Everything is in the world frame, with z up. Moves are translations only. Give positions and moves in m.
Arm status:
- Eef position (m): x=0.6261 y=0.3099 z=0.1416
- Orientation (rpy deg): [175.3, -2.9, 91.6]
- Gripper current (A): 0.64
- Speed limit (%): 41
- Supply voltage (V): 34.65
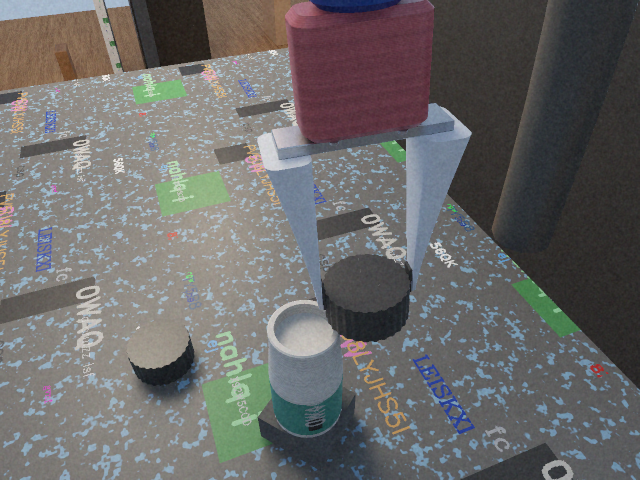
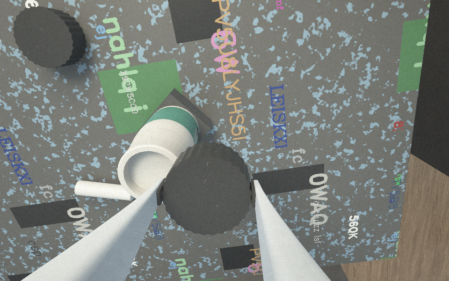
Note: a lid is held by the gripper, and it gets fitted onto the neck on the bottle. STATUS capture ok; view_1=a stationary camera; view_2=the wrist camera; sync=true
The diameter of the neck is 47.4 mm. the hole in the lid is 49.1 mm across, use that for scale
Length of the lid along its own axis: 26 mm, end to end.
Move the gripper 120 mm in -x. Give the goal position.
x=0.5061 y=0.3099 z=0.1416
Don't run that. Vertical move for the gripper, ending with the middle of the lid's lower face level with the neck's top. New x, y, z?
x=0.6261 y=0.3099 z=0.1371
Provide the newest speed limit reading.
41%
